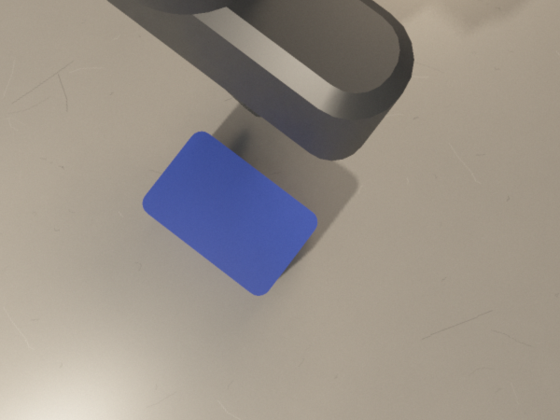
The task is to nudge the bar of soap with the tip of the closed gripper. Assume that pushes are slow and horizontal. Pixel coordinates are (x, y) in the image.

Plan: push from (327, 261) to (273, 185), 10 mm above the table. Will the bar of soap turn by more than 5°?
Yes
